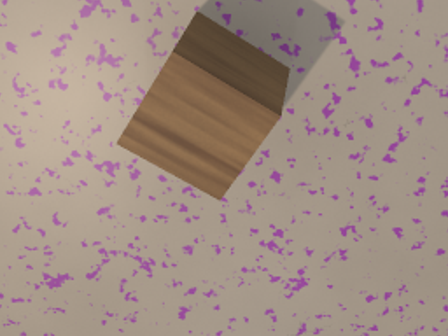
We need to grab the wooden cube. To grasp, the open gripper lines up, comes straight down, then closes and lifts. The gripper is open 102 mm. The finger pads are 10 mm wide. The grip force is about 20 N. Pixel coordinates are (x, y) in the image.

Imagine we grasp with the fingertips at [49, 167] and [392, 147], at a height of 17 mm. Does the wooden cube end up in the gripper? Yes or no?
No
